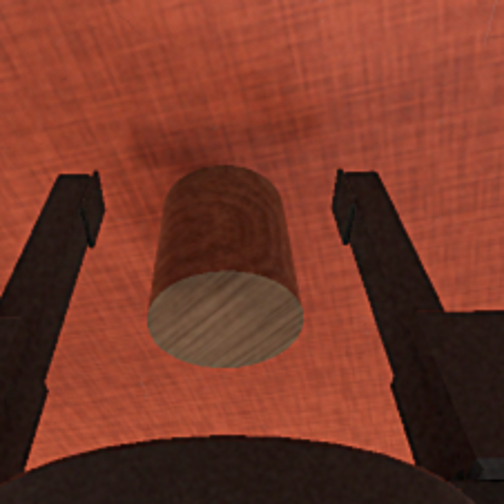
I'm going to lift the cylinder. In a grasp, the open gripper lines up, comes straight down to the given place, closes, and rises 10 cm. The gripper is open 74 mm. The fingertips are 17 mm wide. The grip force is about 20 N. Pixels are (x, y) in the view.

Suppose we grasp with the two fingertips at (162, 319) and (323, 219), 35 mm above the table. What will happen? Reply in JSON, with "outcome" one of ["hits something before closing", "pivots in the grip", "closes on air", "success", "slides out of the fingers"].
{"outcome": "success"}
